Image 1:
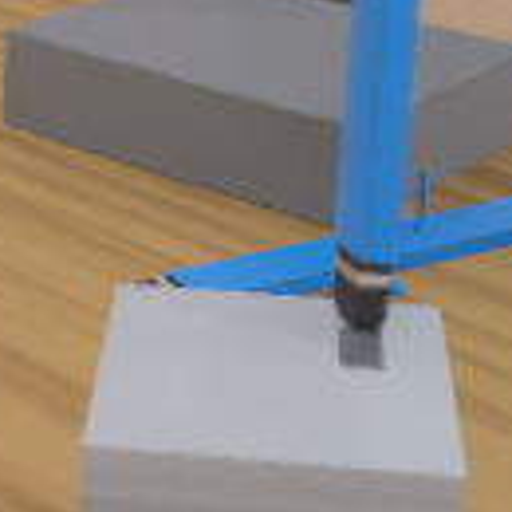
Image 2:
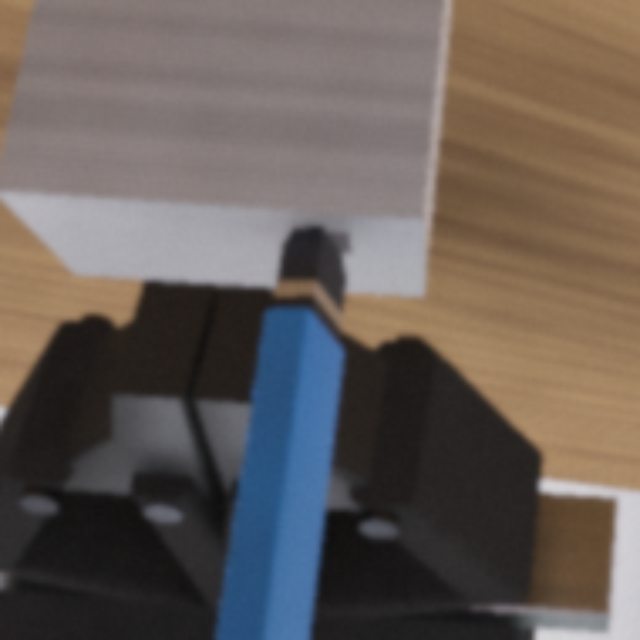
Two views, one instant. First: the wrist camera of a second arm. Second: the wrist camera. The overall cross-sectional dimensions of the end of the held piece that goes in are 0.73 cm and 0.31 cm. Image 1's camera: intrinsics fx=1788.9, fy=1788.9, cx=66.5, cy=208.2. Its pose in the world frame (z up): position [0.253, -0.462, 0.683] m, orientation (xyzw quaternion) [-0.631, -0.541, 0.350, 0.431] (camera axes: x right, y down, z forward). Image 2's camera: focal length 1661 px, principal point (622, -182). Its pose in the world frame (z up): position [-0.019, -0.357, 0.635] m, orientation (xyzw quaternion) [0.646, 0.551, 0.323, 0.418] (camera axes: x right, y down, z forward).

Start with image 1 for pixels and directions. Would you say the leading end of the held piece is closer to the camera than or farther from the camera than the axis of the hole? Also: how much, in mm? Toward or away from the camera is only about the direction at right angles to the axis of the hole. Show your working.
Image 1: tip at (357, 324), hole at (361, 348)
Image 2: tip at (318, 240), hole at (325, 241)
Let g be the gap along the axis, d the offset away from image 1's camera, and s the offset to the right in image 1
s ≈ -0.5 mm
In image 1 it looks 2.3 mm out along the axis: 0.9 g + 0.44 d = 2.3
In image 2 it looks -0.1 mm out along the axis: 0.98 g - 0.2 d = -0.1
Solving: g = 0.7 mm, d = 3.8 mm
Answer: 3.8 mm farther
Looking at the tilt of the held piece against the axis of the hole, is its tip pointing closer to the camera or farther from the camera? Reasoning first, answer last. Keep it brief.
If it were straight, the held piece would be seen about 64° from end-on
It's seen about 75° from end-on
Its back end leans 75 - 64 = 11° farther from the camera, so its tip points closer to the camera
Answer: Closer
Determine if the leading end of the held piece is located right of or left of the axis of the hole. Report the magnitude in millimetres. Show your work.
Tip at (357, 324), hole at (361, 348)
Gap along the axis ≈ 0.7 mm
Pushed straight in, it lands at (357, 330)
Its miss has a component of 5.5 px left
Scale that way ≈ 10.69 px/mm
Offset = 5.5 / 10.69 = 0.5 mm
Answer: 0.5 mm left
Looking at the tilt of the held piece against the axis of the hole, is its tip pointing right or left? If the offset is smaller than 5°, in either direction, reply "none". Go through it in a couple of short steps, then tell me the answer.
Tip at (357, 324)
30 mm back along its center line: (384, 10)
If it were straight, that would be at (387, 21)
The difference has a component of 3.5 px left
At about 11.18 px/mm, that's 3.5 / 11.18 = 0.3 mm
Its back end leans asin(0.3 / 30) = 1° that way, so its tip points right
Answer: none
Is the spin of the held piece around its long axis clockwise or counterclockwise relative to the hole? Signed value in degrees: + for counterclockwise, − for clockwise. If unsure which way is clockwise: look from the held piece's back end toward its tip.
+15
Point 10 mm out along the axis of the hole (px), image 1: (370, 250)
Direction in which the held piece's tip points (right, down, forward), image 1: [-0.05, 0.98, 0.21]
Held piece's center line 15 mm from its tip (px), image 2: (291, 435)
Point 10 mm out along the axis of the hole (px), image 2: (309, 370)
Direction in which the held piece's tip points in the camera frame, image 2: [0.02, -0.80, 0.59]
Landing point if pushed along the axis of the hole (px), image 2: (319, 231)
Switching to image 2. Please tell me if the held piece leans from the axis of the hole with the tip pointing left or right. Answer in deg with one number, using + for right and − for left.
+1
